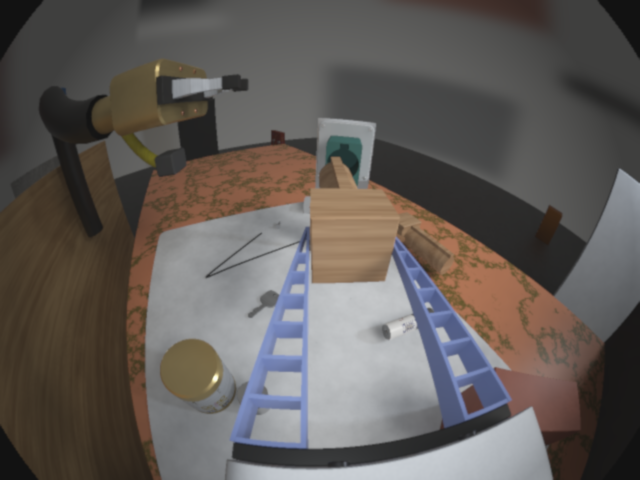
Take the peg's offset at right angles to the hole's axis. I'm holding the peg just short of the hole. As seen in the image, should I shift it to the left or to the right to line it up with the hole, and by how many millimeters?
To the right, 6.5 mm

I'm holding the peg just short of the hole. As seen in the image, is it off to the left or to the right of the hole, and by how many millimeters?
To the left, 6.5 mm

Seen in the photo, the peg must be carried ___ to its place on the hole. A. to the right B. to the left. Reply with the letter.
A

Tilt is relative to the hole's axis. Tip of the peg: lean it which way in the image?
Right

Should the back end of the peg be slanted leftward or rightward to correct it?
It should be slanted leftward.

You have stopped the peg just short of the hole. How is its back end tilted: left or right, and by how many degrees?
Right, 8°

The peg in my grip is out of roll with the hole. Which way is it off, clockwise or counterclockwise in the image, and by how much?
Counterclockwise, by 2°.

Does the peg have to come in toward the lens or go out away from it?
in

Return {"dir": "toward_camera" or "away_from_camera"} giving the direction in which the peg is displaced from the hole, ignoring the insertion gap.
{"dir": "away_from_camera"}

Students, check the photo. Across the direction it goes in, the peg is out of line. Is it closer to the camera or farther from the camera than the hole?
Farther
